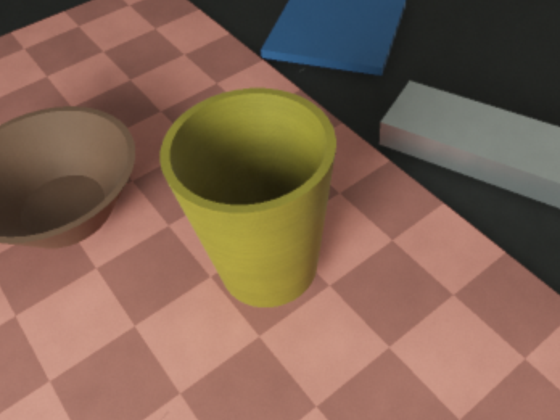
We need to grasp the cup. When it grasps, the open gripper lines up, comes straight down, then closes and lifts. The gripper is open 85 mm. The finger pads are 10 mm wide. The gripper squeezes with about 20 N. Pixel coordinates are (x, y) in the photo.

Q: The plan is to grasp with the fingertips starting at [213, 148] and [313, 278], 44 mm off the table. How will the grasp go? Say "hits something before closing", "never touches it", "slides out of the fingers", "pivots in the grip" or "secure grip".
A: secure grip
